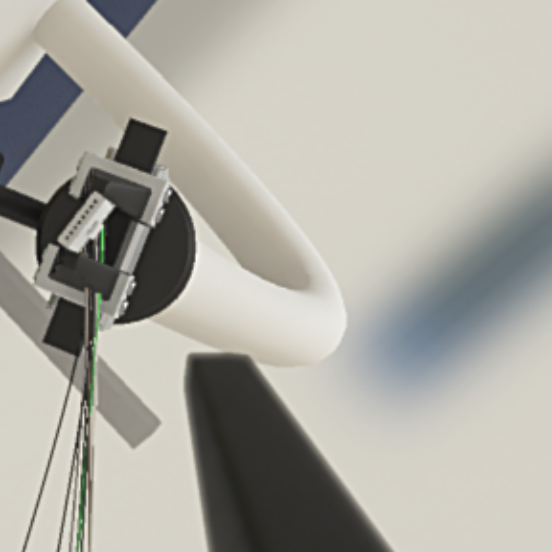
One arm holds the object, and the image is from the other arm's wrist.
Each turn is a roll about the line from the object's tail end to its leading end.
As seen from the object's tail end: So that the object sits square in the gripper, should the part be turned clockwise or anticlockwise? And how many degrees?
Clockwise, 16°
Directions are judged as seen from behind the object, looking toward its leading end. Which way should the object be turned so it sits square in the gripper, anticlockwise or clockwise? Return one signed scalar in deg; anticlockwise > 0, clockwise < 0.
-16
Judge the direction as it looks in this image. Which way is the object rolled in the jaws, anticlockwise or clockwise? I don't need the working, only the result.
Clockwise
